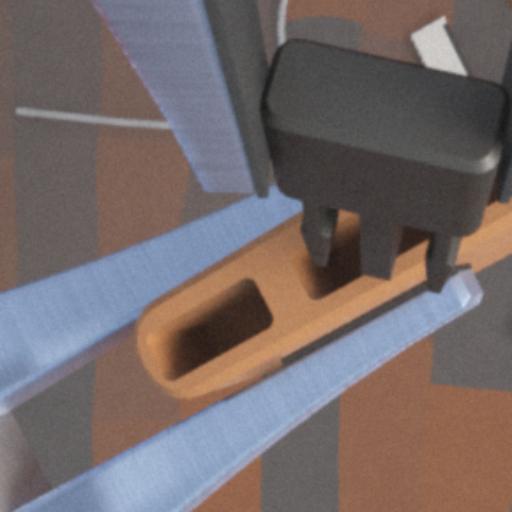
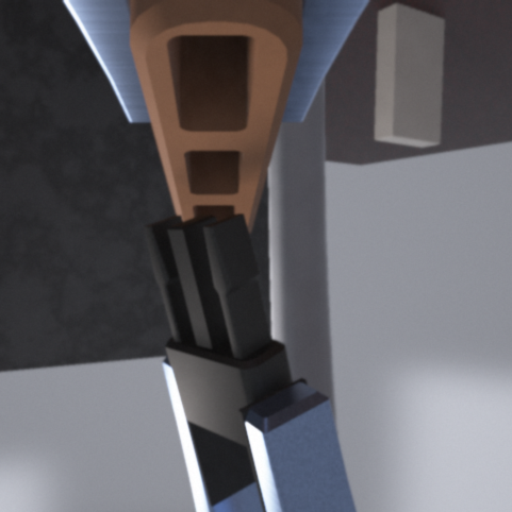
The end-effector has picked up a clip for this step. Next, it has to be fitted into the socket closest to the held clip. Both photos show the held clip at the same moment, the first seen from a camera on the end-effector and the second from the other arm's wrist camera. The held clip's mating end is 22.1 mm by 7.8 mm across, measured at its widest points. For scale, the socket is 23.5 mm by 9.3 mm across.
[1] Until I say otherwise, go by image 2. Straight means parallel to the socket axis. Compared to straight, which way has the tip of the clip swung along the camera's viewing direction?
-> Toward the camera
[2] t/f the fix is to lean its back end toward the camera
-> true
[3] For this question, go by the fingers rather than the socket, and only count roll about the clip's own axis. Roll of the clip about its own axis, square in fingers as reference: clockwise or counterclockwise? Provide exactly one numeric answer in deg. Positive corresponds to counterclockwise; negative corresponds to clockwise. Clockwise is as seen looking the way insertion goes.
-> -12.6
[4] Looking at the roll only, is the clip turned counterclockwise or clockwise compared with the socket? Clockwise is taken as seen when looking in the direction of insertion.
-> Clockwise
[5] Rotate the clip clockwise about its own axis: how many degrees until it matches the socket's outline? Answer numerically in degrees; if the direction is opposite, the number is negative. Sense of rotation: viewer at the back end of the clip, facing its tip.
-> -38.7
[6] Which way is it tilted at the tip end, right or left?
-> left
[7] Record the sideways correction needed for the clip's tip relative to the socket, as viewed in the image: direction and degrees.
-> Right, 13.4°
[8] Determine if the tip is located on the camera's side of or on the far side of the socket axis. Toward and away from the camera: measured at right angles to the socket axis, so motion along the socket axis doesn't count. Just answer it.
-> Far side
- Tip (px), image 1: [382, 255]
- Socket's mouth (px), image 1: [360, 244]
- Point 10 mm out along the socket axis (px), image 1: [340, 244]
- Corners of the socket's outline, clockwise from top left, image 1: [286, 253], [411, 179], [438, 234], [312, 304]
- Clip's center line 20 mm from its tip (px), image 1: [383, 195]
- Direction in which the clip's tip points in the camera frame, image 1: [0.00, 0.18, 0.98]
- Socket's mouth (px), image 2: [214, 175]
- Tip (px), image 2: [191, 220]
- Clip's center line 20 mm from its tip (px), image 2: [216, 322]
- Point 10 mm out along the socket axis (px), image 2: [214, 231]
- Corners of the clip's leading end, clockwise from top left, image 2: [143, 226], [175, 215], [245, 213], [210, 227]
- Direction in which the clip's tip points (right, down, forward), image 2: [-0.22, -0.94, -0.26]
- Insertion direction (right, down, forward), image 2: [0.00, -0.99, 0.16]
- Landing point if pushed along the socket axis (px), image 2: [191, 182]
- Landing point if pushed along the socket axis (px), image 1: [394, 254]
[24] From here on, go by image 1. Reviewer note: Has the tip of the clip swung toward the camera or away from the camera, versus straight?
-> The tip has swung 16.6° away from the camera.
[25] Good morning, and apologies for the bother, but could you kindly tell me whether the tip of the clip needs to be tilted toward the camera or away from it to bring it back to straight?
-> Toward
